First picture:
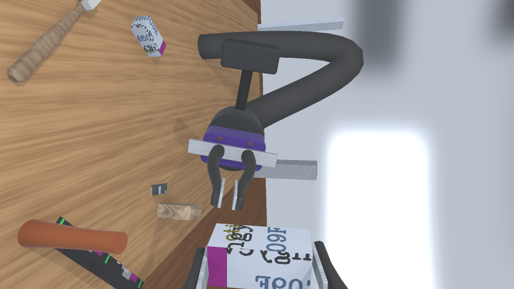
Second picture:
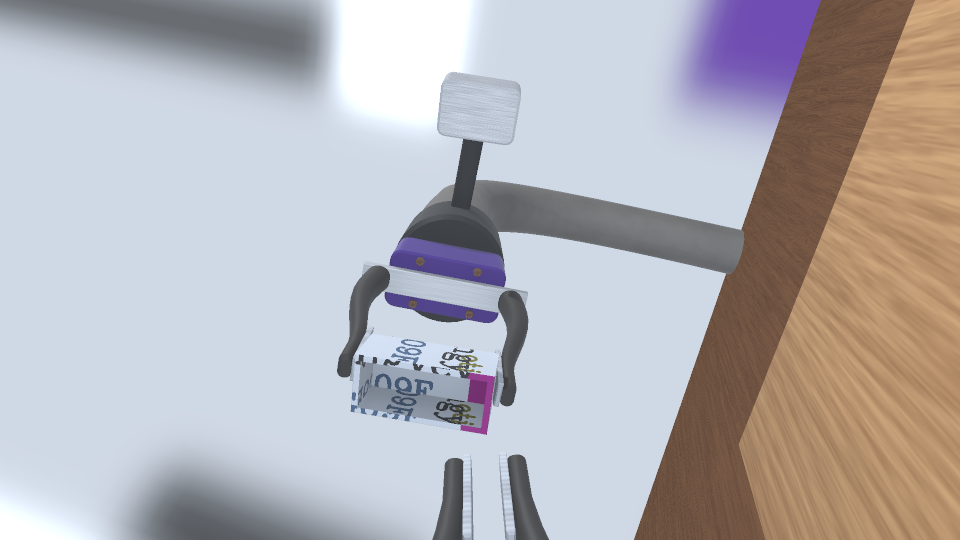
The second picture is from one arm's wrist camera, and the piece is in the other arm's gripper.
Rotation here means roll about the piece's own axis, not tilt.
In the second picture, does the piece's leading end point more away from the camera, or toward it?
toward
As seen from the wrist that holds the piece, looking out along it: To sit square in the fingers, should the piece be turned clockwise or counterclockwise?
counterclockwise
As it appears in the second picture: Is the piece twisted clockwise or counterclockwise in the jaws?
counterclockwise
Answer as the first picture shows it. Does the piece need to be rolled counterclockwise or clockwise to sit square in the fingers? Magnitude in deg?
counterclockwise, 4°
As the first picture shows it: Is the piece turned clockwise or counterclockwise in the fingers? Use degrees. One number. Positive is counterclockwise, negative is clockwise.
-4
